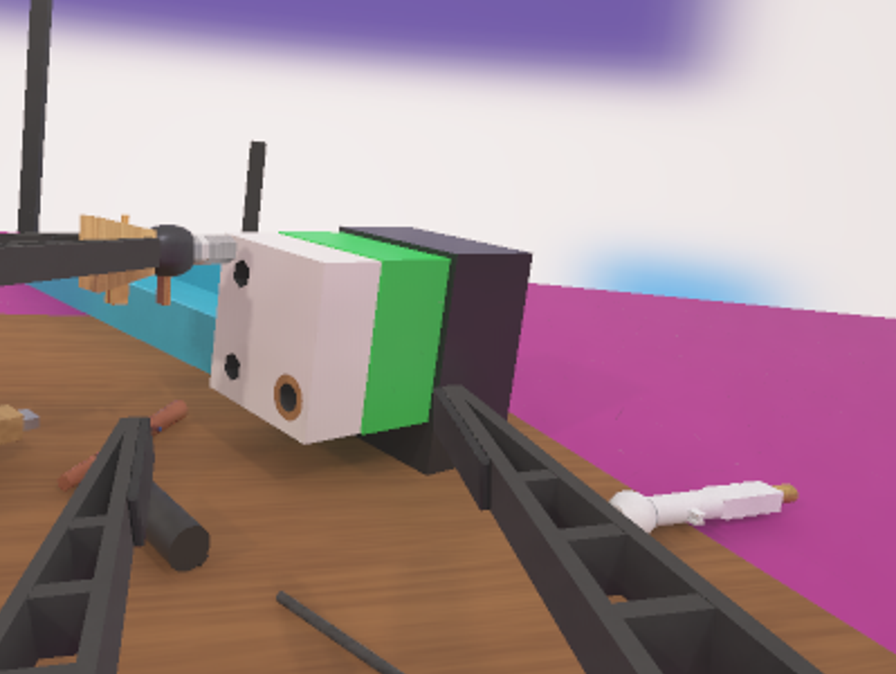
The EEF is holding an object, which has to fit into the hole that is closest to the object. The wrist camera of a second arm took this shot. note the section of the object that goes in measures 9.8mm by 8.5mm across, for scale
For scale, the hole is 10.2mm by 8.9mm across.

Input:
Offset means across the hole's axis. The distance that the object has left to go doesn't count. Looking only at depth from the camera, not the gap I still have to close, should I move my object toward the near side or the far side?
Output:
Toward the far side.
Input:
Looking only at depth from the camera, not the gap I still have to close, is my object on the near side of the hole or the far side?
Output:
It's on the near side.
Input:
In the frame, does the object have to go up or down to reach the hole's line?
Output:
It has to go down in the frame.
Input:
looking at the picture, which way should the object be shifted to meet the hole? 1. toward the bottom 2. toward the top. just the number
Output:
1
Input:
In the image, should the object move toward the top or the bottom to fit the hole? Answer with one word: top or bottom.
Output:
bottom
